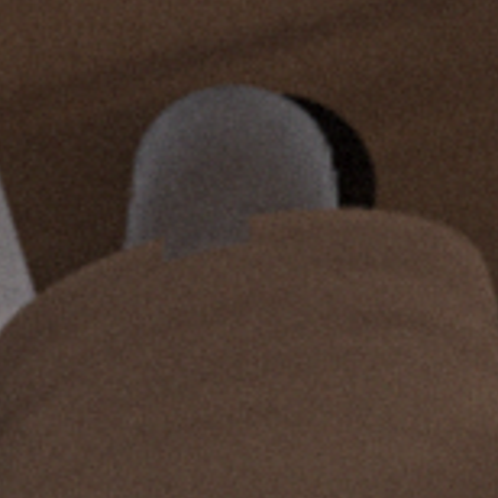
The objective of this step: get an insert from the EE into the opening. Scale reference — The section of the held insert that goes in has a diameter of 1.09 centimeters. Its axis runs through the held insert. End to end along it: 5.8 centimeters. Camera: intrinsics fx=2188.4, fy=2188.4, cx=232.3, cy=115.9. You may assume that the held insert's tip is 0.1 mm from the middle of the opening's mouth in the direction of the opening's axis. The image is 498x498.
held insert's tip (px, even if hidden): [233, 176]
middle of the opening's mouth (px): [273, 190]
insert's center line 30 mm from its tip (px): [233, 443]
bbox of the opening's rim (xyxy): [171, 93, 376, 283]
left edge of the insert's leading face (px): [138, 178]
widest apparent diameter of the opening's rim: 206 px
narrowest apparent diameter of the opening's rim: 190 px
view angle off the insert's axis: 22 degrees
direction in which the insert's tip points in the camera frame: [0.00, -0.34, 0.94]
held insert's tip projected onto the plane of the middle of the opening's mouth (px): [233, 175]
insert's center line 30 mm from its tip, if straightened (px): [233, 443]
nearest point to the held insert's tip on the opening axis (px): [273, 191]
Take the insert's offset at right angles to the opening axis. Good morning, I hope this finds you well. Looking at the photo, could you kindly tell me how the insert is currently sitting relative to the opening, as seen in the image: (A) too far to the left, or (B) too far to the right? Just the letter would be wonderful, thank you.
A
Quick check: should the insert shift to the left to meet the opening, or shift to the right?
It should shift to the right.
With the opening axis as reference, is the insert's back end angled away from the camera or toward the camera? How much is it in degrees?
0 degrees
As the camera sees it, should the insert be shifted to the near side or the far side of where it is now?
the far side
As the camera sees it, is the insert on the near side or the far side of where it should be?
the near side
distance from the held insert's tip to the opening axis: 2.4 mm
